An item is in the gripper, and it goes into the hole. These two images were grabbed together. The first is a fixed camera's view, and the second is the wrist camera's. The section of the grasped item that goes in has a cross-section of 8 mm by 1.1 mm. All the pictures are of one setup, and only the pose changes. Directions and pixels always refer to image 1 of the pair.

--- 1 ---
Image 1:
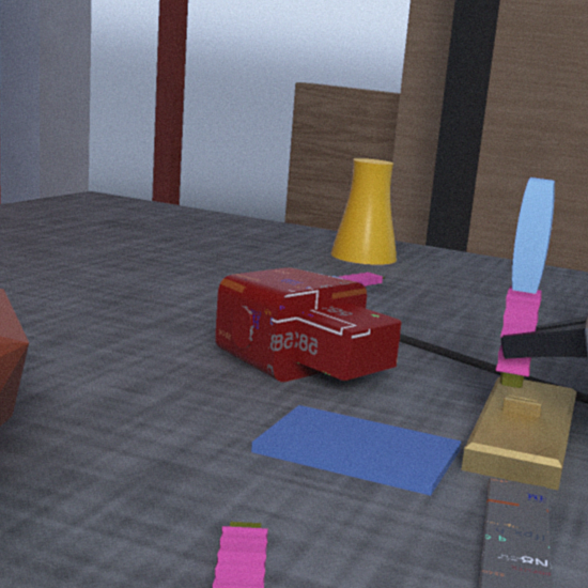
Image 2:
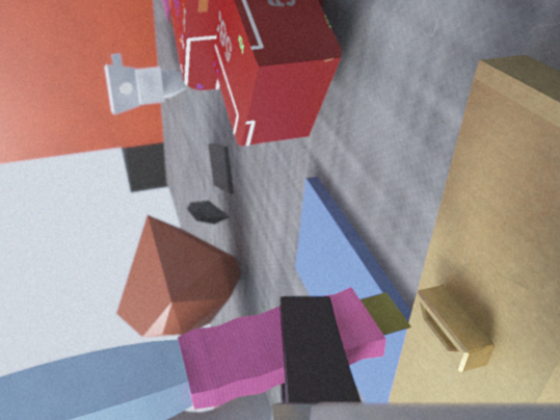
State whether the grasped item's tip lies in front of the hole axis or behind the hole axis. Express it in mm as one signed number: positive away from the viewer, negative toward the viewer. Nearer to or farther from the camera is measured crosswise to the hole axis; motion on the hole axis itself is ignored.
0.4
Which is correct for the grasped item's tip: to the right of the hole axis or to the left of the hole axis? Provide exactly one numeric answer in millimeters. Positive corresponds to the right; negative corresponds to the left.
-5.0
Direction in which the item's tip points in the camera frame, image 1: [-0.09, 0.94, 0.34]

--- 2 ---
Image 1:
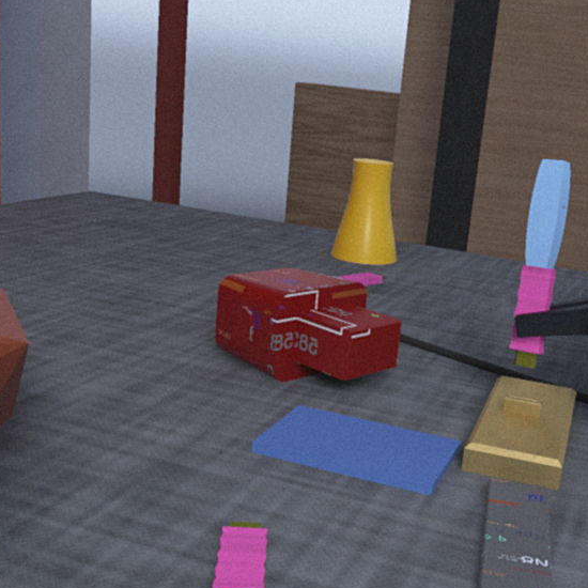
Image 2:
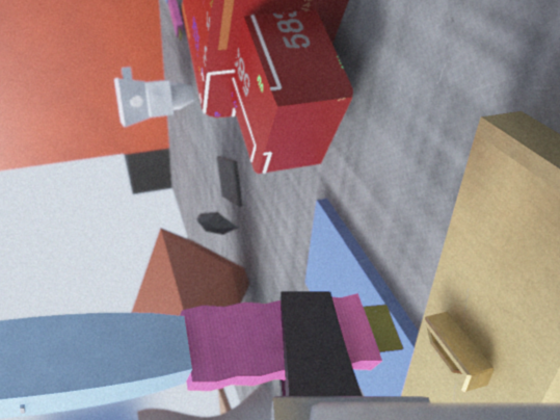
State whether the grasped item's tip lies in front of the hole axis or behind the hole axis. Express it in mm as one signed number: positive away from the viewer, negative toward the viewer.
7.3
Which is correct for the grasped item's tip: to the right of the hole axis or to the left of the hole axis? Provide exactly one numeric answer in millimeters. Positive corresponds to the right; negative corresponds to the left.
-1.7
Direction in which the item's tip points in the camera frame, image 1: [-0.14, 0.98, 0.12]

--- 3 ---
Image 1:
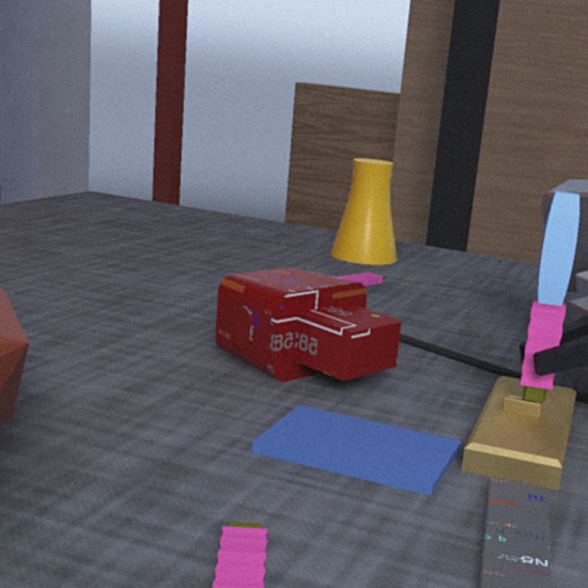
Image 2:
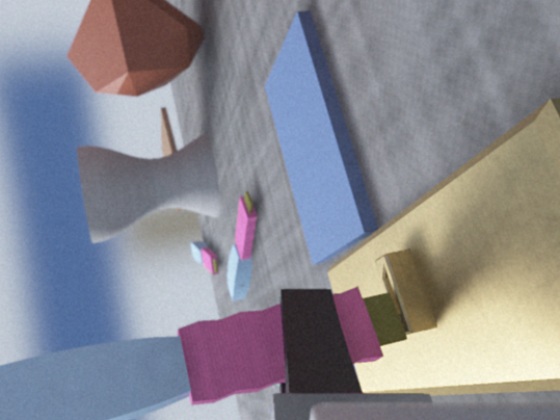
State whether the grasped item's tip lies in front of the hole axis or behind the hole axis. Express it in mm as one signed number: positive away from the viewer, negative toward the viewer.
-0.2
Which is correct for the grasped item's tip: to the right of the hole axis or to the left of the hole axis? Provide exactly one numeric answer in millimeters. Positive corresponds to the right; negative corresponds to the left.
3.4
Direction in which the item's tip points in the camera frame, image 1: [-0.10, 0.96, 0.28]

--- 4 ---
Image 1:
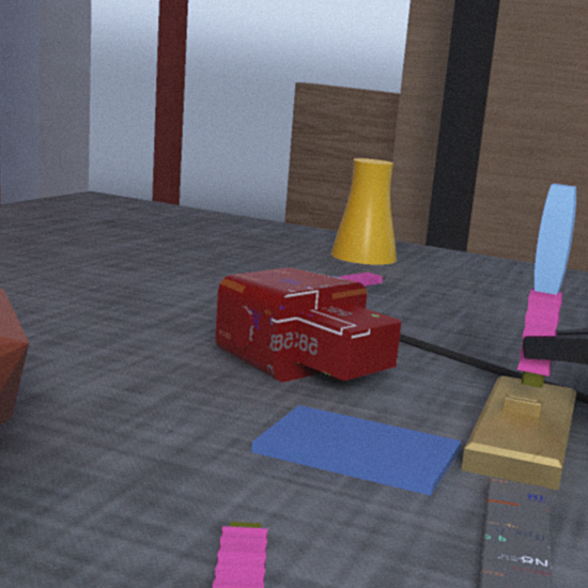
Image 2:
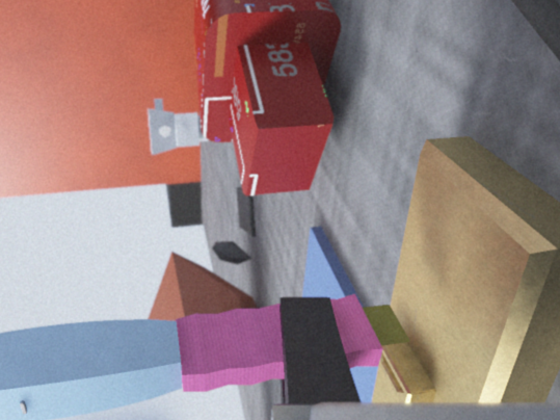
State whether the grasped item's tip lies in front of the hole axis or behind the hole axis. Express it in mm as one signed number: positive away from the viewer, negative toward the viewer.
12.7
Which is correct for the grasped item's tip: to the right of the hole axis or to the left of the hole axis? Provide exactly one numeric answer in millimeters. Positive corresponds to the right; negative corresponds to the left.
2.1
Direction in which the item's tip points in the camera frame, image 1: [-0.10, 0.96, 0.28]
